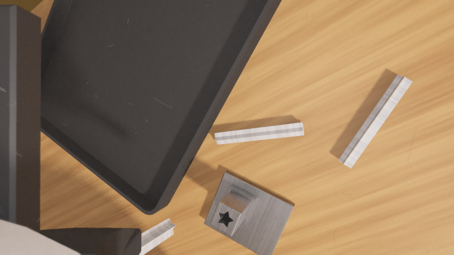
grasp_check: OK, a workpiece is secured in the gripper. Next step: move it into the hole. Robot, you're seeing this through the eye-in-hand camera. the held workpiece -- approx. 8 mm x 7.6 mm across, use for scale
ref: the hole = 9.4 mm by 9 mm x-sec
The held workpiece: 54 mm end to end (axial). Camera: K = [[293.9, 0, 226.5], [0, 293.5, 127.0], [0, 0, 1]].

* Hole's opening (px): (224, 219)
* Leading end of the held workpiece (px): (169, 226)
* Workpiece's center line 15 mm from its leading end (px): (149, 238)
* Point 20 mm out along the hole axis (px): (211, 234)
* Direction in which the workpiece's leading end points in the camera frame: [0.38, -0.03, 0.92]
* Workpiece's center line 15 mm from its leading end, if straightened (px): (151, 240)

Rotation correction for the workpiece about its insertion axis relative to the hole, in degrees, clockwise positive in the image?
+22

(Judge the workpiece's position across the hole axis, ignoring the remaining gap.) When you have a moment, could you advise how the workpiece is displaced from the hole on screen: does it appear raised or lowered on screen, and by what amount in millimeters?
Raised, 3.4 mm

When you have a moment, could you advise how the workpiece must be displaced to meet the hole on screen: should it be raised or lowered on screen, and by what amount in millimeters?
Lowered, 3.4 mm
